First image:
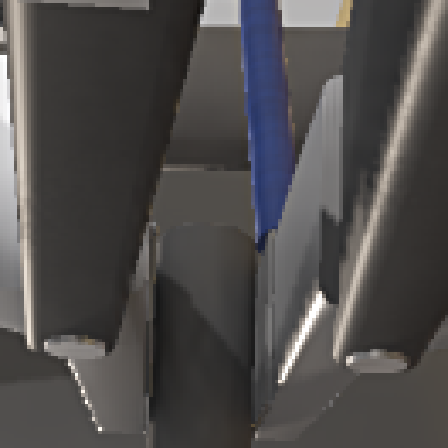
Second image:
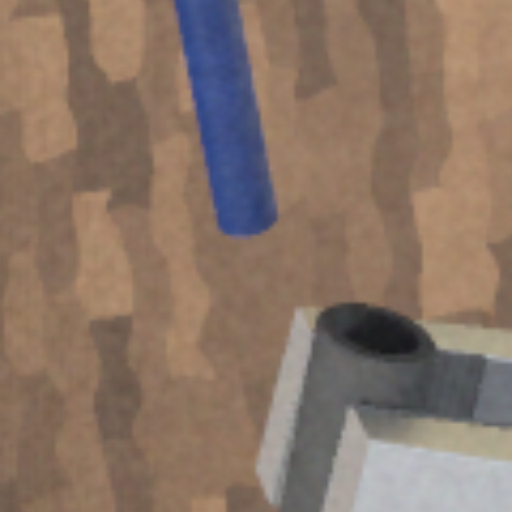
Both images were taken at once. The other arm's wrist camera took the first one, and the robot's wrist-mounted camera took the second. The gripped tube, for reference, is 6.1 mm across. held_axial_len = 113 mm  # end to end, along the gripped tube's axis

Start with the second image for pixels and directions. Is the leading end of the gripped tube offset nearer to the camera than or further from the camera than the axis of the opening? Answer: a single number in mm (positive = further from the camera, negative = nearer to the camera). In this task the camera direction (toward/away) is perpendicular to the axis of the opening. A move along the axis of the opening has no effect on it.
5.0
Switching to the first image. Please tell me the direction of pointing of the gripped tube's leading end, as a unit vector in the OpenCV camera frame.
[0.04, 0.84, -0.54]
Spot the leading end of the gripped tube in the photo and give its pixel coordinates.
(280, 244)
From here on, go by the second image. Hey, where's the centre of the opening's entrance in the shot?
(377, 331)
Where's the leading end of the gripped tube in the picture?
(247, 219)
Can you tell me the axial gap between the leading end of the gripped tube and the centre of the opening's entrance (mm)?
5.4 mm
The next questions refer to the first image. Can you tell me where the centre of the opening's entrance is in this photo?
(206, 243)
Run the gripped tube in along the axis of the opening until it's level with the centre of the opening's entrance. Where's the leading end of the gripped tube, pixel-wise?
(280, 285)
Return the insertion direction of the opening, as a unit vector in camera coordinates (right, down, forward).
[-0.03, 0.98, -0.20]
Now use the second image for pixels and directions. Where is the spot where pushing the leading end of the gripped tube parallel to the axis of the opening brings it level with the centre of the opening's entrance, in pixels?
(238, 271)
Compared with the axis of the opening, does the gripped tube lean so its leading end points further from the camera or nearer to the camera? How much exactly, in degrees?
Further, 10.4°
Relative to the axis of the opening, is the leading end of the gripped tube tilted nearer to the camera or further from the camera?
Further
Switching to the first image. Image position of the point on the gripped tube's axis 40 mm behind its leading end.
(262, 42)
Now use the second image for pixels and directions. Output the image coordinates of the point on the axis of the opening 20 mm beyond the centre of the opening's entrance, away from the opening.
(417, 127)
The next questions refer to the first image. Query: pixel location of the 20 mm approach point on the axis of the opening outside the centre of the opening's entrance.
(212, 83)
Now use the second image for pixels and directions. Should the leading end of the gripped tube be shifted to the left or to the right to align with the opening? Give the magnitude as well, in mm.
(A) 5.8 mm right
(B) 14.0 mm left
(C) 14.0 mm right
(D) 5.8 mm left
C
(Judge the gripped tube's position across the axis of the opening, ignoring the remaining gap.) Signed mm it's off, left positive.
14.0 mm
